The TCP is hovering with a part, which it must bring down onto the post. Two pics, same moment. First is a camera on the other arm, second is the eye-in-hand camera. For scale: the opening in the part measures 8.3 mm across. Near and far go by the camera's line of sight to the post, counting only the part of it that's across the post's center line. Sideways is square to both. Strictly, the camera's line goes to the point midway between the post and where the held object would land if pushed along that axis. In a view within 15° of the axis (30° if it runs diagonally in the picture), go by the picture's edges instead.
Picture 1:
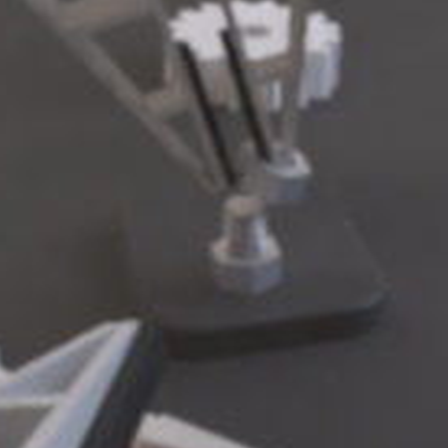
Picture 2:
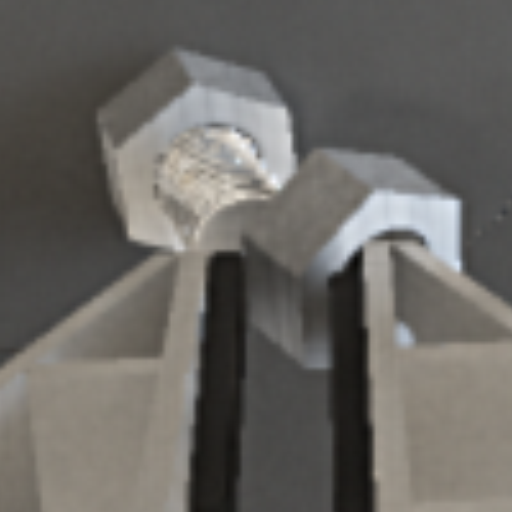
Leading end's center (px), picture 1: [265, 185]
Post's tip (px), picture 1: [244, 203]
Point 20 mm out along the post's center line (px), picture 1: [243, 112]
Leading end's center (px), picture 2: [321, 236]
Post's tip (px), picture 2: [246, 244]
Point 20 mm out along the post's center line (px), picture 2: [330, 400]
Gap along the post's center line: 3.0 mm
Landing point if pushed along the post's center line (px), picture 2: [308, 215]
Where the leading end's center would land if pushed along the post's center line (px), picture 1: [265, 198]
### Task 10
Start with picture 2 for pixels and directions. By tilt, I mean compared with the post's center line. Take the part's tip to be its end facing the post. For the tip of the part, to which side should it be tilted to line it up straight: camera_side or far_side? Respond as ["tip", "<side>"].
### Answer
["tip", "far_side"]
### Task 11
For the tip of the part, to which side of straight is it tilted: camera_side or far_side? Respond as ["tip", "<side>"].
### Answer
["tip", "camera_side"]
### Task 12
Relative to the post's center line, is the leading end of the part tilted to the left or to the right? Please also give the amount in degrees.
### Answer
Left, 15.6 degrees
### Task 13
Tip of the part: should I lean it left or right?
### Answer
Right.
